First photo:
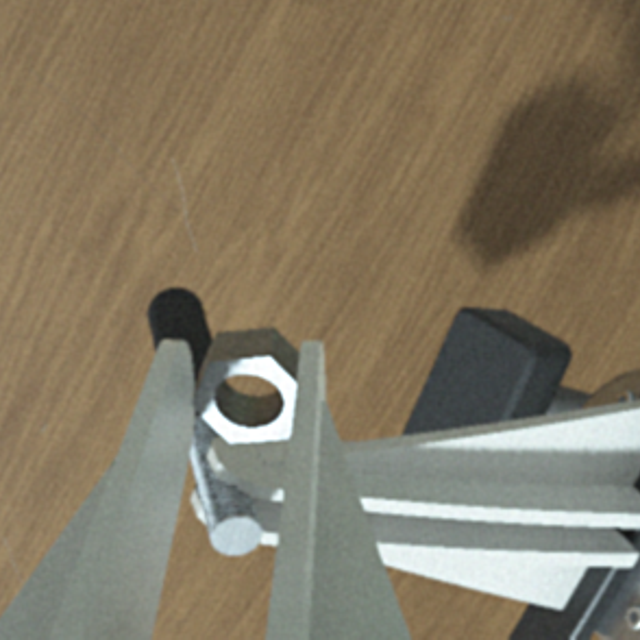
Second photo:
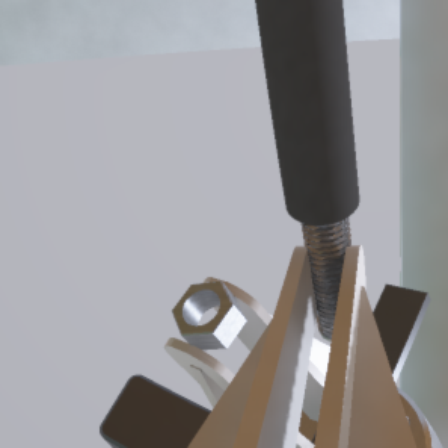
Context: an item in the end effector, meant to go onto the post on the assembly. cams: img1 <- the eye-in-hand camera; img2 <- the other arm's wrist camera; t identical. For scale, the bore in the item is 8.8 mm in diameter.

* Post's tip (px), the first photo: (237, 536)
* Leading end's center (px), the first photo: (254, 369)
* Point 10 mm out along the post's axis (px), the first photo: (250, 580)
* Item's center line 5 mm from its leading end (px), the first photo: (250, 392)
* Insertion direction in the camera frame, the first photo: [-0.24, -0.25, 0.94]
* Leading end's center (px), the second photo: (201, 307)
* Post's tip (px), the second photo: (339, 328)
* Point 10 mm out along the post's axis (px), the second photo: (343, 361)
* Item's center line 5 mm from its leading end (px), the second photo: (211, 319)
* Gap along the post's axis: 3.9 mm
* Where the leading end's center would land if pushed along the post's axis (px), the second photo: (197, 294)
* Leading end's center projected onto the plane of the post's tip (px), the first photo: (249, 354)

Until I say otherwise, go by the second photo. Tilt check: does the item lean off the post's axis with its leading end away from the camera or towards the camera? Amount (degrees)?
Towards, 9°

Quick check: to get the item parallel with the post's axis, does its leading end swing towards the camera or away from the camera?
Away

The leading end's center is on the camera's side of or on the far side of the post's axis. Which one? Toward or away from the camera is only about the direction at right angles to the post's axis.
Far side

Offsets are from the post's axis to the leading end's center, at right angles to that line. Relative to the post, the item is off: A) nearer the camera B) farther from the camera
B

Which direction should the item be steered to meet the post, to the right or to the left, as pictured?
It should be steered to the right.

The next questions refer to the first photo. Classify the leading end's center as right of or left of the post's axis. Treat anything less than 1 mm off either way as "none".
Right

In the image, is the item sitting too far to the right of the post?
Yes
